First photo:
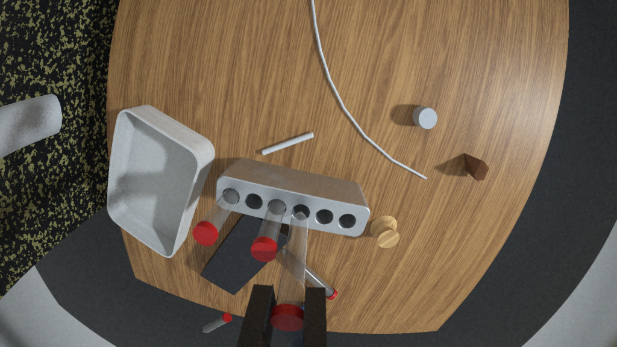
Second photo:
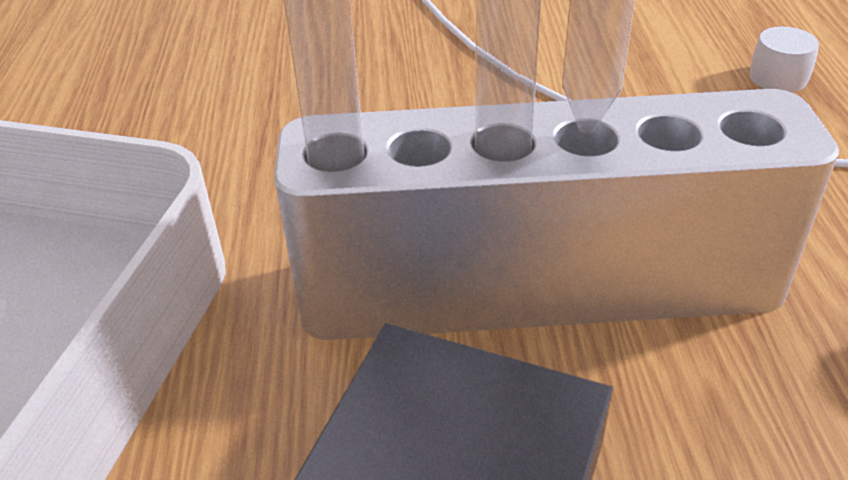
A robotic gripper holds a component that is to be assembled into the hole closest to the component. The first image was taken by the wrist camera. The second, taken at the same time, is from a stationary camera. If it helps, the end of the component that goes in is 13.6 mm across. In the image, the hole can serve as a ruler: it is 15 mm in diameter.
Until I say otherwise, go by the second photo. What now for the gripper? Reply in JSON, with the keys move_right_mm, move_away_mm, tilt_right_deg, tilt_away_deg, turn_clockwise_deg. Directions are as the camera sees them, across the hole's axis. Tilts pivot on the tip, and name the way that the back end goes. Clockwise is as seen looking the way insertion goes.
{"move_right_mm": 0.2, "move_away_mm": -0.4, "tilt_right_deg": 0, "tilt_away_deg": 0, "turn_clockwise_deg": 0}
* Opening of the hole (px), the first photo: (300, 212)
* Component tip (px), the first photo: (300, 213)
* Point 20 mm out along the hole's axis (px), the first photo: (299, 226)
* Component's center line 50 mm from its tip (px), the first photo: (295, 253)
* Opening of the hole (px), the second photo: (586, 136)
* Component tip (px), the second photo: (586, 129)
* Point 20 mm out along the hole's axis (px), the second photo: (595, 63)
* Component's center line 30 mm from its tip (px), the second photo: (600, 13)
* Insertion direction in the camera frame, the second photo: [0.03, 0.74, 0.67]
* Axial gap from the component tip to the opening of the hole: 2 mm
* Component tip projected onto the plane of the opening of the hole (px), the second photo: (585, 135)
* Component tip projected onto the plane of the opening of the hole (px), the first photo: (300, 211)
